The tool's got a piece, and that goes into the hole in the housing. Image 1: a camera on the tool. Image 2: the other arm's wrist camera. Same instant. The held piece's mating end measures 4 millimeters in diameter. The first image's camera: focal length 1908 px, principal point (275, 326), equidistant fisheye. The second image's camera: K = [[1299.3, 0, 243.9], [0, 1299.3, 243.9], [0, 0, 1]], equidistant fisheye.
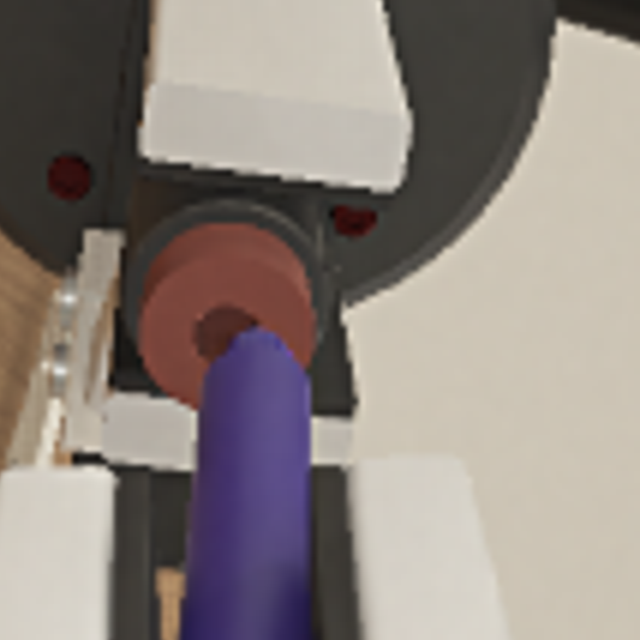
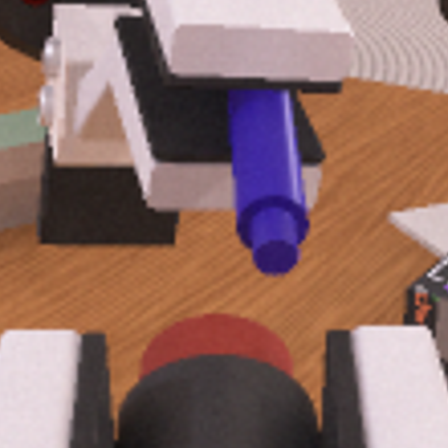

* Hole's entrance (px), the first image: (227, 337)
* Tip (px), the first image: (257, 357)
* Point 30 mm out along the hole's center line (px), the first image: (234, 574)
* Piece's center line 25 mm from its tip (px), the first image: (248, 584)
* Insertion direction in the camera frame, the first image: [-0.04, -0.42, 0.91]
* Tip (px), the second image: (276, 257)
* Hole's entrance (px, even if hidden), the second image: (216, 373)
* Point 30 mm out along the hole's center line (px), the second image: (214, 163)
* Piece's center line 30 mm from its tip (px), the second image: (258, 96)
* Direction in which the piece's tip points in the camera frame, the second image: [0.04, 0.56, -0.83]
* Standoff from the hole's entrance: 13.6 mm
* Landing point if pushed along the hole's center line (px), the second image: (283, 363)
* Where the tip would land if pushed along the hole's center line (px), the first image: (251, 268)
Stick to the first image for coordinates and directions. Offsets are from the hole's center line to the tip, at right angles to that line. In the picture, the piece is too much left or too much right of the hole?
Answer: Too much right
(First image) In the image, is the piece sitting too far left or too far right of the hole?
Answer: Right
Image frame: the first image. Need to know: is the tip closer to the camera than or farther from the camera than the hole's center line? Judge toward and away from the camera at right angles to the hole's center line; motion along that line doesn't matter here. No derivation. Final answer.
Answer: Closer
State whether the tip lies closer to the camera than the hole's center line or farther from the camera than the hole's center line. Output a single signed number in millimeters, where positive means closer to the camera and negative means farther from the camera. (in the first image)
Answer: 5.0
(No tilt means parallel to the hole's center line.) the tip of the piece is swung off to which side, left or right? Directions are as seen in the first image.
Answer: right
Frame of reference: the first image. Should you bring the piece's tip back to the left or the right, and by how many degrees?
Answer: The left, 3°
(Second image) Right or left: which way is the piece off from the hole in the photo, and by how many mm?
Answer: Right, 5.3 mm
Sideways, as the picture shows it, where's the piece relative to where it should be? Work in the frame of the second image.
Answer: Too far right
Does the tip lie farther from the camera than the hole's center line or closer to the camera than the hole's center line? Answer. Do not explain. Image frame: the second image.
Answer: Closer
